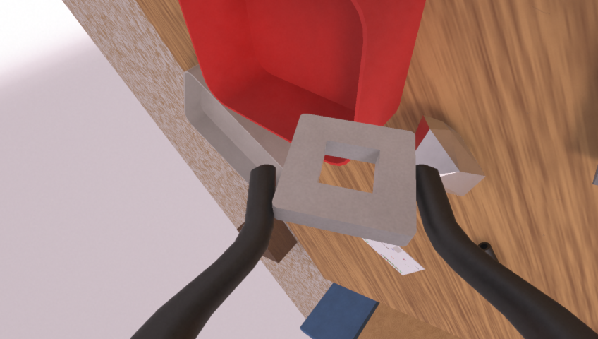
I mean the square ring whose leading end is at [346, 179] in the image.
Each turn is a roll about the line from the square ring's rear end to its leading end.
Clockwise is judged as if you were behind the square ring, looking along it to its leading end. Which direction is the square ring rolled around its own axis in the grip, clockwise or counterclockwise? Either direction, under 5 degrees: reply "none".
clockwise
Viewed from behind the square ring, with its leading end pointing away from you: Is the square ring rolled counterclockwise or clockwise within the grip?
clockwise
